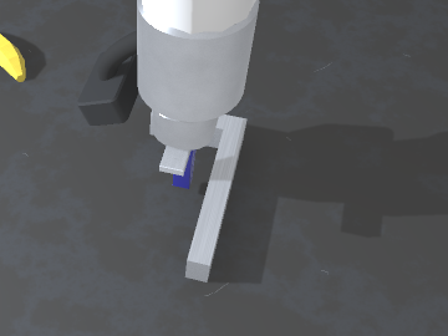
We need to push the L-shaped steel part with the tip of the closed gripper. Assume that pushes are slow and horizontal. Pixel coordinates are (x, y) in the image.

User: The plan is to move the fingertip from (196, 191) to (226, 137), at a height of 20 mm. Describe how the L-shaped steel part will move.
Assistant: It slides along with almost no turn.
